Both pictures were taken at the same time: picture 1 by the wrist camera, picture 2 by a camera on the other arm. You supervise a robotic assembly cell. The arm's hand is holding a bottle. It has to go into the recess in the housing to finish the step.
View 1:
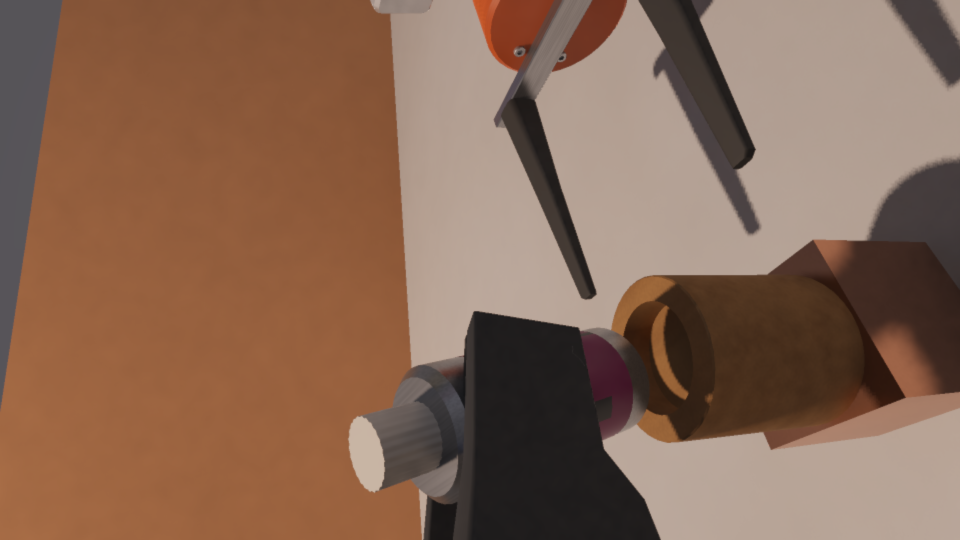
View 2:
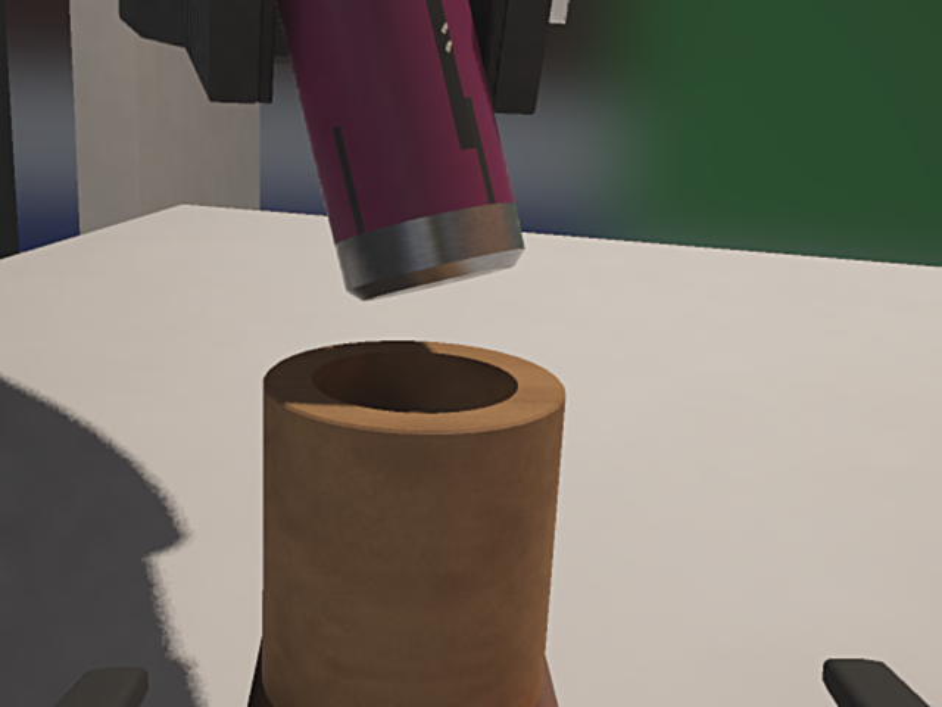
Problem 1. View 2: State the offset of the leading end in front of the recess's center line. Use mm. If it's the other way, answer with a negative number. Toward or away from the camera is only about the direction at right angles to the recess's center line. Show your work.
View 2: leading end at (438, 283), recess at (415, 379)
View 1: leading end at (608, 377), recess at (654, 357)
Let g be the gap along the axis, d the offset away from view 2's camera, and s the offset to the right in view 2
s ≈ 2.8 mm
In view 2 it looks 13.9 mm out along the axis: 0.95 g + 0.3 d = 13.9
In view 1 it looks 4.5 mm across the axis (down is positive): 0.95 d + 0.33 s = 4.5
Solving: g = 13.4 mm, d = 3.8 mm
Answer: -3.8

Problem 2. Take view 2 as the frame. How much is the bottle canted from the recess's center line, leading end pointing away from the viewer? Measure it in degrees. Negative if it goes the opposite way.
-14
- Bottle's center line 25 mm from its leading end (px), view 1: (540, 399)
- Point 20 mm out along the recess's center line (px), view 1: (587, 361)
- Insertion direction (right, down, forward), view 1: [0.95, 0.00, 0.32]
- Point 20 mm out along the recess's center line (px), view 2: (421, 242)
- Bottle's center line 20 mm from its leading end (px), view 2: (406, 148)
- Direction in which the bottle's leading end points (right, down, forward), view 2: [0.23, 0.97, 0.04]
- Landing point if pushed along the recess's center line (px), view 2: (434, 372)
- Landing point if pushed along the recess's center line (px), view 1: (652, 374)

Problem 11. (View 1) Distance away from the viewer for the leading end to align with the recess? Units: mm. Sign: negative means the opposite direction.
-1.4

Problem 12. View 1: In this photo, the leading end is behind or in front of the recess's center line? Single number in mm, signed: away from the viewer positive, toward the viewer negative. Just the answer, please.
1.4
